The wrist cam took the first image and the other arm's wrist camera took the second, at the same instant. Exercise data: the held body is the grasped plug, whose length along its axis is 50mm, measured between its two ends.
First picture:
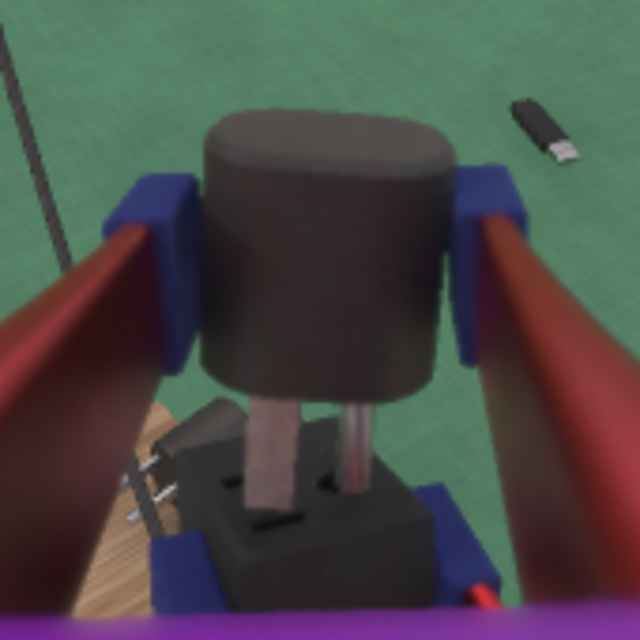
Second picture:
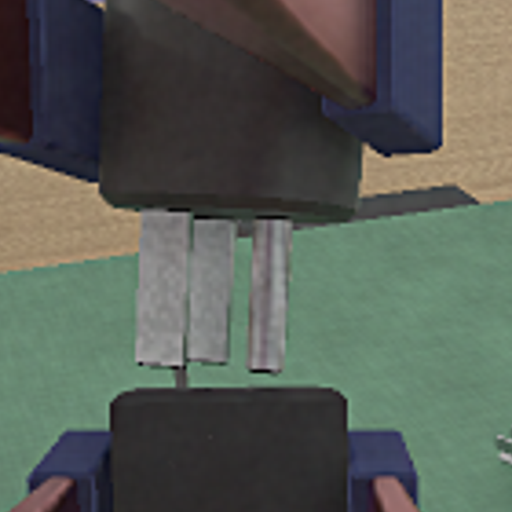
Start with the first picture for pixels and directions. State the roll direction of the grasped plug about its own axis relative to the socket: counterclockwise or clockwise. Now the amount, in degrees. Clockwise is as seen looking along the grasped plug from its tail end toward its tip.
Clockwise, 25°

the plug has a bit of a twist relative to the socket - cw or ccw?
cw

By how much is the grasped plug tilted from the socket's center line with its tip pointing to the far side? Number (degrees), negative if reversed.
3

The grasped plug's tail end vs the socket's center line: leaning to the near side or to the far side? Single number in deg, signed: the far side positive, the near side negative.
-3

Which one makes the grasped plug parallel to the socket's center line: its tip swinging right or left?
Right

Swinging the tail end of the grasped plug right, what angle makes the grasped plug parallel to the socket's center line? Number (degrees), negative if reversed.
-5

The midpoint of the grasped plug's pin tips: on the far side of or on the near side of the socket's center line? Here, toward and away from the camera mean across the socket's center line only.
Near side

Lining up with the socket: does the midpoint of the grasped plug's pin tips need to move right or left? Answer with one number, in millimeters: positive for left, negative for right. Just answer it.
1.6
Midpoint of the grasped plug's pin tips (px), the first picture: [309, 484]
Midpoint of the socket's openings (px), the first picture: [298, 490]
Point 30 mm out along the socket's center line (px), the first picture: [288, 291]
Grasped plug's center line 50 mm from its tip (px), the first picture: [331, 133]
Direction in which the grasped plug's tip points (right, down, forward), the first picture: [-0.08, 0.93, 0.37]
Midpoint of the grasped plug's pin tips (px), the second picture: [221, 368]
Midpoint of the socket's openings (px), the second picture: [218, 389]
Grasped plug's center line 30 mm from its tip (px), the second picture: [233, 117]
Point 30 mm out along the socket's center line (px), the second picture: [212, 148]
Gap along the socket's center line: 2.6 mm
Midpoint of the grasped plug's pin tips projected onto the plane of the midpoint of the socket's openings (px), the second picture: [221, 389]
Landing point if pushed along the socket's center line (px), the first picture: [310, 500]

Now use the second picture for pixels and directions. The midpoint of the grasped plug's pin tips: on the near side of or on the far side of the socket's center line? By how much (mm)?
Near side, 3.5 mm

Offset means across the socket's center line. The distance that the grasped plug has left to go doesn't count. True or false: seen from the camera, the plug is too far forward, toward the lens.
True

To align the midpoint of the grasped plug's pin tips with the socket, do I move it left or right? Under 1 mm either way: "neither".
neither
